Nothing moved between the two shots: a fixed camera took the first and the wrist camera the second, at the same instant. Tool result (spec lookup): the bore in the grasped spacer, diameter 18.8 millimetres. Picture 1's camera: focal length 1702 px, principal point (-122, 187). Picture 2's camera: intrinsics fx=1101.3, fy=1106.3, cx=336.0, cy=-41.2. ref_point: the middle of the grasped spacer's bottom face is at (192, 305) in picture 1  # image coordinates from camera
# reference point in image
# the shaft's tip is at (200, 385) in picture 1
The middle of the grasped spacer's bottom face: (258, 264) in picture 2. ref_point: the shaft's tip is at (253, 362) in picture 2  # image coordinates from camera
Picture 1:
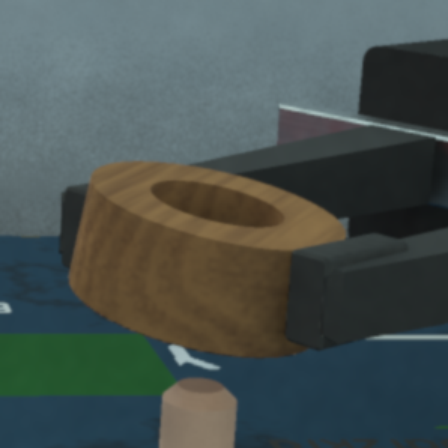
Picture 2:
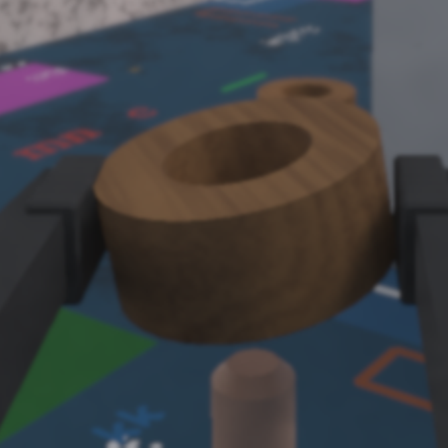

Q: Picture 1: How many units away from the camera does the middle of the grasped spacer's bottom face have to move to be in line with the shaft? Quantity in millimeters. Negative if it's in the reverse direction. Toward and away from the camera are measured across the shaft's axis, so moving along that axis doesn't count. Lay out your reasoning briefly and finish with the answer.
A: Picture 1: leading end at (192, 305), shaft at (200, 385)
Picture 2: leading end at (258, 264), shaft at (253, 362)
Let g be the gap along the axis, d the offset away from picture 1's camera, and s the offset to the right in picture 1
s ≈ -2.0 mm
In picture 1 it looks 11.1 mm out along the axis: 0.95 g + 0.32 d = 11.1
In picture 2 it looks 11.6 mm out along the axis: 0.87 g - 0.39 d - 0.29 s = 11.6
Solving: g = 12.1 mm, d = -1.3 mm
So: 1.3
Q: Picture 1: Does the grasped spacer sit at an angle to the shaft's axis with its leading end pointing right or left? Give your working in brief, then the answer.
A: Leading end at (192, 305)
10 mm back along its center line: (208, 239)
If it were straight, that would be at (196, 237)
The difference has a component of 11.7 px right
At about 7.29 px/mm, that's 11.7 / 7.29 = 1.6 mm
Its rear end leans asin(1.6 / 10) = 9° that way, so its leading end points left
So: left
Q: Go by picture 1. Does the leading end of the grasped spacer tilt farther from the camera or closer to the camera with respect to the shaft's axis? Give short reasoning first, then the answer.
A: If it were straight, the grasped spacer would be seen about 74° from end-on
It's seen about 71° from end-on
Its rear end leans 74 - 71 = 3° closer to the camera, so its leading end points farther from the camera
So: farther
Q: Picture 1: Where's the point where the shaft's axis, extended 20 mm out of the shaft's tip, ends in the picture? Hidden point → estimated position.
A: (210, 250)
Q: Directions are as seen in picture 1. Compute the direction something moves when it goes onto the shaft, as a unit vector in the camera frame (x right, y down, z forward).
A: [-0.02, 0.97, 0.22]
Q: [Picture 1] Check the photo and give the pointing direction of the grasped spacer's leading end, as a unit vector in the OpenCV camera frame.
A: [-0.17, 0.94, 0.29]
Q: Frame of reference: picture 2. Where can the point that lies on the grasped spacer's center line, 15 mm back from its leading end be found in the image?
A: (238, 155)
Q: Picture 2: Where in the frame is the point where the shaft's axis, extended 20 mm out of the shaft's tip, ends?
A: (251, 211)
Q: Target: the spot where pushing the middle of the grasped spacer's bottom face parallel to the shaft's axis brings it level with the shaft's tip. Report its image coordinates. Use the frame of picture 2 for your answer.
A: (259, 353)
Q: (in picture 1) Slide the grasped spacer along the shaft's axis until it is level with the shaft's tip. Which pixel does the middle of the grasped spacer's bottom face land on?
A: (186, 386)
